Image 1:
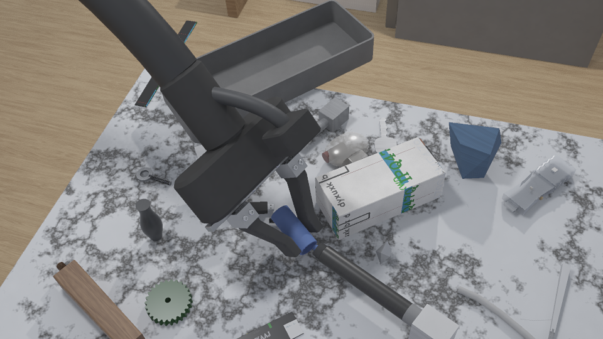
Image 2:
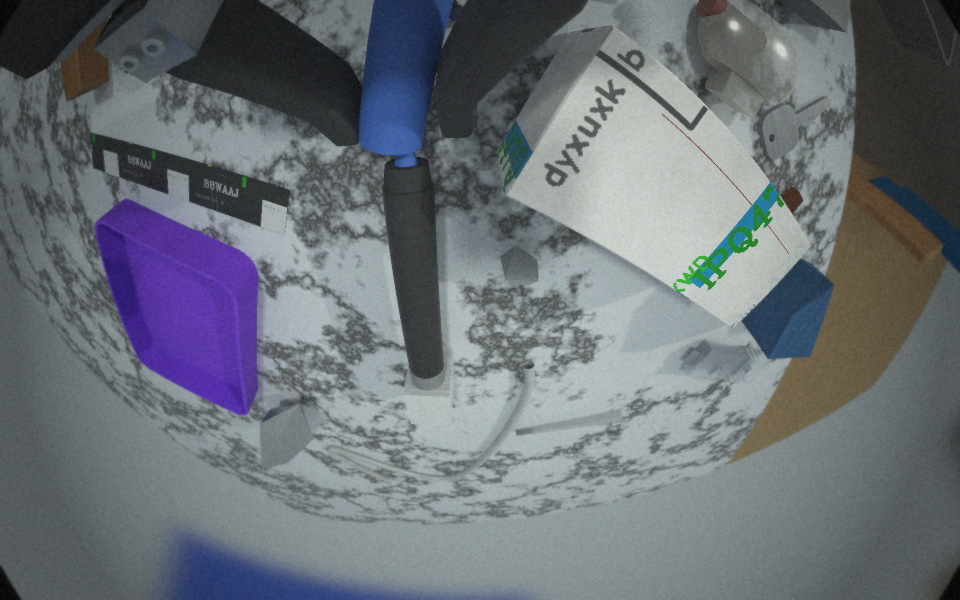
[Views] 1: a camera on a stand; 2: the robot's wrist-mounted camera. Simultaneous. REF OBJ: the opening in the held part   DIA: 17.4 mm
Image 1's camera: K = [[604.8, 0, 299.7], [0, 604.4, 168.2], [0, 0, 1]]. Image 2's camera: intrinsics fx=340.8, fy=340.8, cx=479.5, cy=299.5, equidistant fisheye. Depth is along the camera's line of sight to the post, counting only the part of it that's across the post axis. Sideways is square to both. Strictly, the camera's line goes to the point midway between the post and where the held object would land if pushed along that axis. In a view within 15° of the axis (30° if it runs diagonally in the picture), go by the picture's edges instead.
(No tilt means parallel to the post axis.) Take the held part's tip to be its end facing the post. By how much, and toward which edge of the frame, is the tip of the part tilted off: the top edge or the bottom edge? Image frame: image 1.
15° toward the bottom edge
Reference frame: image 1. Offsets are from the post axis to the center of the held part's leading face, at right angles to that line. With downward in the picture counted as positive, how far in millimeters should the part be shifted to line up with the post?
-4.3 mm
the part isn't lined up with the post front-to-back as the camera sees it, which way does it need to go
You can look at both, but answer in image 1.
back, away from the camera
